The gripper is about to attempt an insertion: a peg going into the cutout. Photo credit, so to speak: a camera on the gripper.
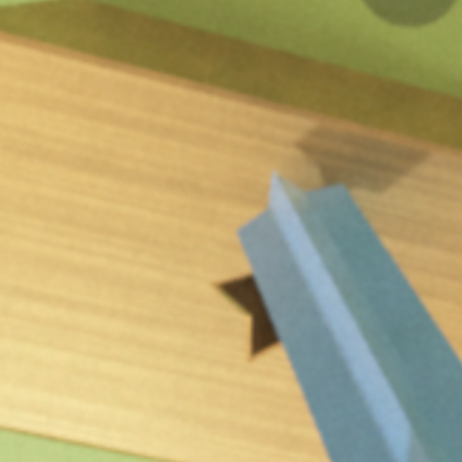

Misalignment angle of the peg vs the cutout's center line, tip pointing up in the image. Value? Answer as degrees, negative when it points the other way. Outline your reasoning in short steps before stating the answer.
Tip at (295, 220)
30 mm back along its center line: (402, 421)
If it were straight, that would be at (233, 346)
The difference has a component of 89.9 px down in the image
At about 20.18 px/mm, that's 89.9 / 20.18 = 4.5 mm
Its back end leans asin(4.5 / 30) = 9° that way, so its tip points up in the image
Answer: 9
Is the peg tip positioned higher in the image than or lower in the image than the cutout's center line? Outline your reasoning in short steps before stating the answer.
Tip at (295, 220), cutout at (286, 302)
Gap along the axis ≈ 4.5 mm
Pushed straight in, it lands at (301, 208)
Its miss has a component of 93.6 px up in the image
Scale that way ≈ 13.76 px/mm
Offset = 93.6 / 13.76 = 6.8 mm
Answer: Higher
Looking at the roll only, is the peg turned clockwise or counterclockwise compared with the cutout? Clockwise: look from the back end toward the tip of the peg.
Counterclockwise
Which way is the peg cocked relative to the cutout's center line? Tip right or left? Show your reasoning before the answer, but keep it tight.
Tip at (295, 220)
30 mm back along its center line: (402, 421)
If it were straight, that would be at (233, 346)
The difference has a component of 162.2 px right
At about 21.62 px/mm, that's 162.2 / 21.62 = 7.5 mm
Its back end leans asin(7.5 / 30) = 14° that way, so its tip points left
Answer: Left
